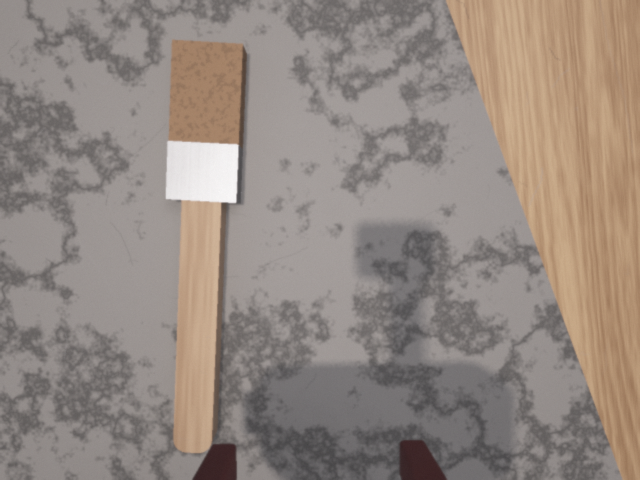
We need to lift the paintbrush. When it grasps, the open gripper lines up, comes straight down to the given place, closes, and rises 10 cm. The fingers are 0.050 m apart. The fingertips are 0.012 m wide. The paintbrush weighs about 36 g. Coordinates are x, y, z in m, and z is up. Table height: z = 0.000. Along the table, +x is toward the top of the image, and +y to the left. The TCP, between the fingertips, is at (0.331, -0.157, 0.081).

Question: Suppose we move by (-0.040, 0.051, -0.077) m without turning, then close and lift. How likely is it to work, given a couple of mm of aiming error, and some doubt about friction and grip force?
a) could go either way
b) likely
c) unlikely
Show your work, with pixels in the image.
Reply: Open fingertips: (161, 453) and (263, 451)
Their height above the table: 0.004 m
Way in: clear.
The fingers overlap it by 0.008 m from their tips.
They meet a corner or a slope.
That's too steep for friction to hold.
Answer: c
